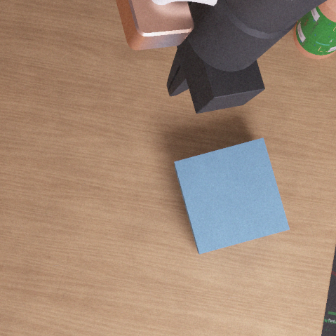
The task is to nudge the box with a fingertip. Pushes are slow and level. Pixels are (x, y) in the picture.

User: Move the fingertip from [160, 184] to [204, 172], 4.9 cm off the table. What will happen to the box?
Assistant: It slides, and turns clockwise by about 15° (seen from above).
